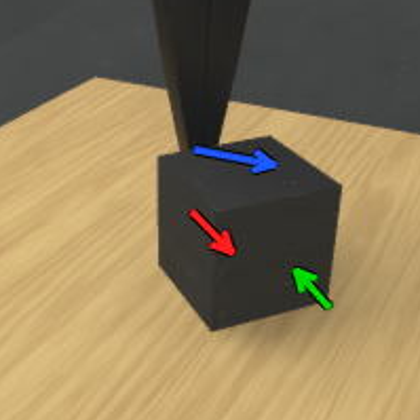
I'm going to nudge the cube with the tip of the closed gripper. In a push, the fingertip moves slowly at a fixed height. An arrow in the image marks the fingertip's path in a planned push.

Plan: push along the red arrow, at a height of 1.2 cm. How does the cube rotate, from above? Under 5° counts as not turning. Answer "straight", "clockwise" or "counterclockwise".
straight
